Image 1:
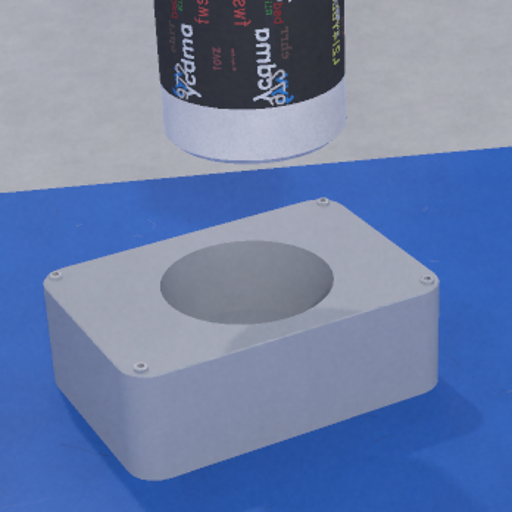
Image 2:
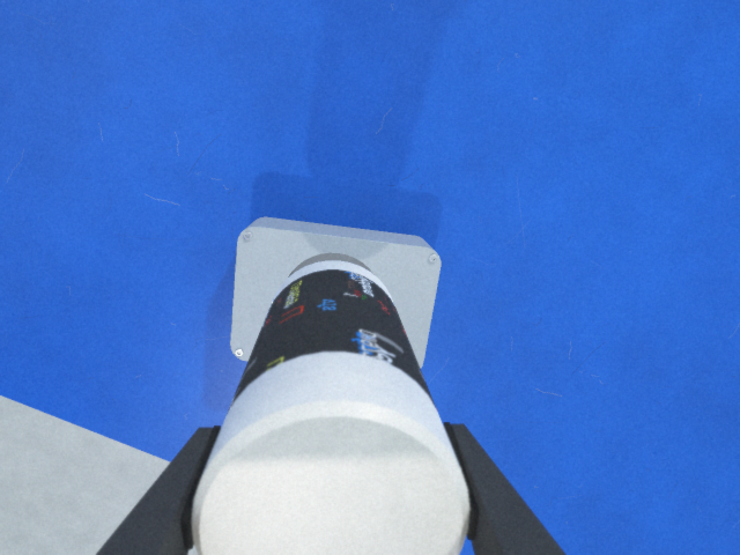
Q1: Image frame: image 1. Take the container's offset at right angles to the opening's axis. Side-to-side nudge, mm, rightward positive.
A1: -5 mm
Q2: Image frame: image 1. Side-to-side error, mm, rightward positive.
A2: 5 mm
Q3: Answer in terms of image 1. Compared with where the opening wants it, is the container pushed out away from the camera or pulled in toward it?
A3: Pulled in
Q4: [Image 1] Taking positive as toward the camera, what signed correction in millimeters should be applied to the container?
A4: -9 mm
